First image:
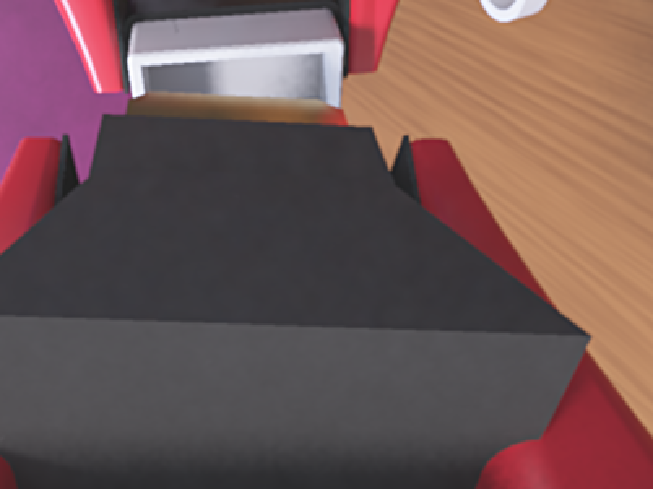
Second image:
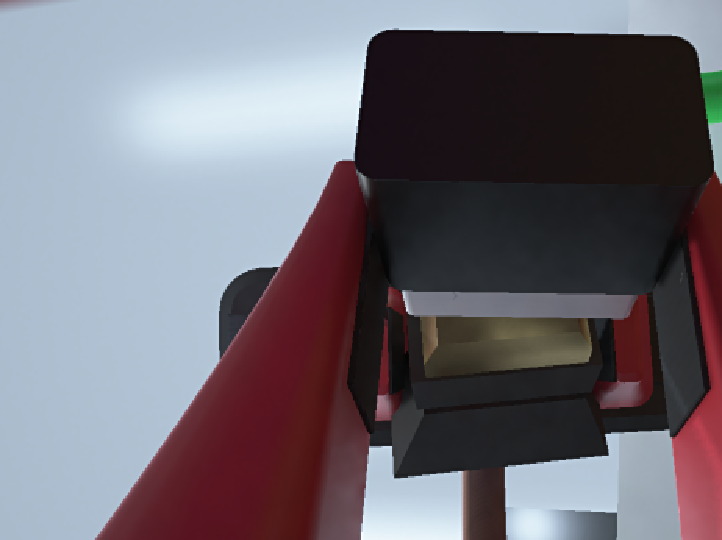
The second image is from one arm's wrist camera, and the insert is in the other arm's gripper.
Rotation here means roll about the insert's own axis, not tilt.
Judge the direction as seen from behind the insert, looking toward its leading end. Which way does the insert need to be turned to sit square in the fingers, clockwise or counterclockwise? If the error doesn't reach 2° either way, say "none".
Counterclockwise

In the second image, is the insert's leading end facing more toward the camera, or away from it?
Toward

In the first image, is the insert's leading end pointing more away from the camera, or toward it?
Away

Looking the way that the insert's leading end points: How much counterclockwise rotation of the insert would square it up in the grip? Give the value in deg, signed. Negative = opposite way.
3
